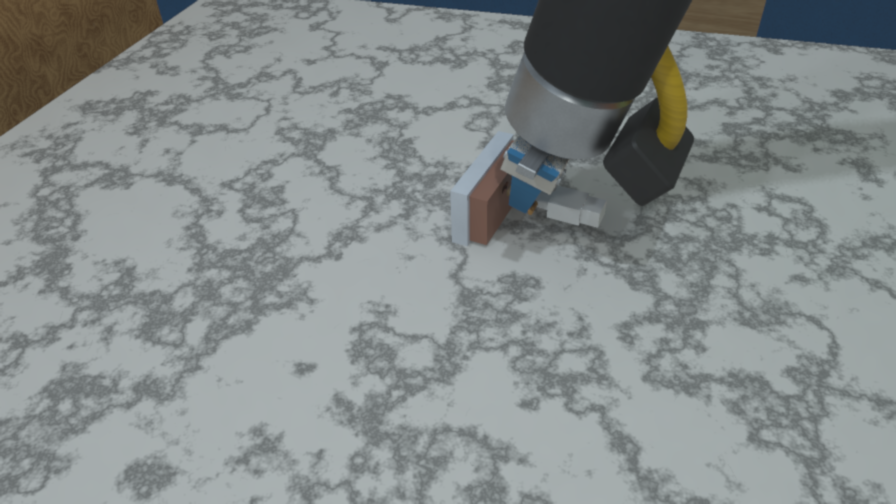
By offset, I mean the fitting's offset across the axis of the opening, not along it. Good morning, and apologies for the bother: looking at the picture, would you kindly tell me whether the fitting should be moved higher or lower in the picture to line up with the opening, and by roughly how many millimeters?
Higher, by 1.2 mm
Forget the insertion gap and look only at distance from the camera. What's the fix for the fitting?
Move it toward the camera.
